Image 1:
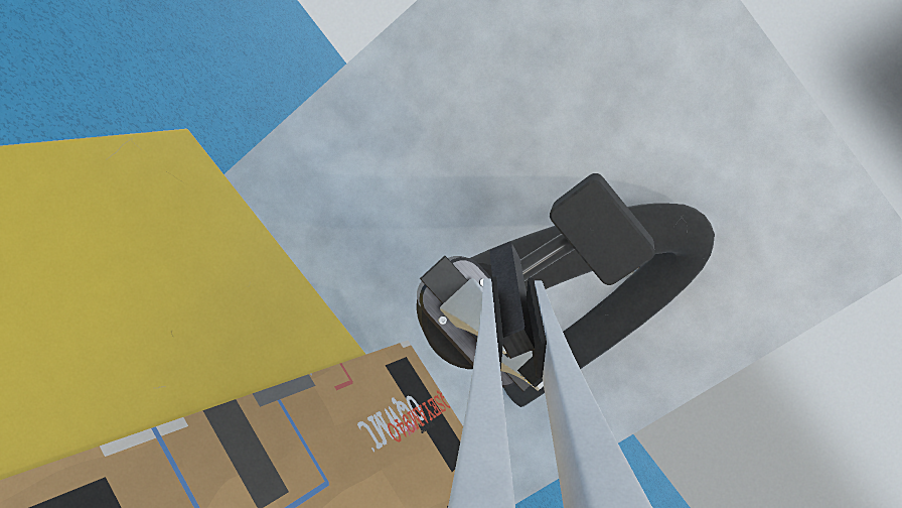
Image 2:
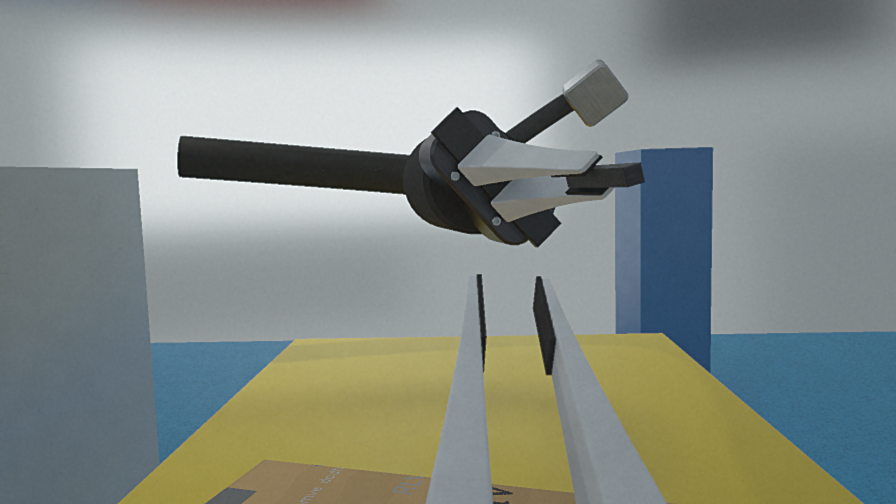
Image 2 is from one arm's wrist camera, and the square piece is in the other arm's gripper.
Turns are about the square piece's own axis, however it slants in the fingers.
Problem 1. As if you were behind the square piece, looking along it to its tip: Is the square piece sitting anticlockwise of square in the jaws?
Yes
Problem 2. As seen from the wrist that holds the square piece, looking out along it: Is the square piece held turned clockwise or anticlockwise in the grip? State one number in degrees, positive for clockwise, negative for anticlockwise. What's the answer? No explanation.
-28.8
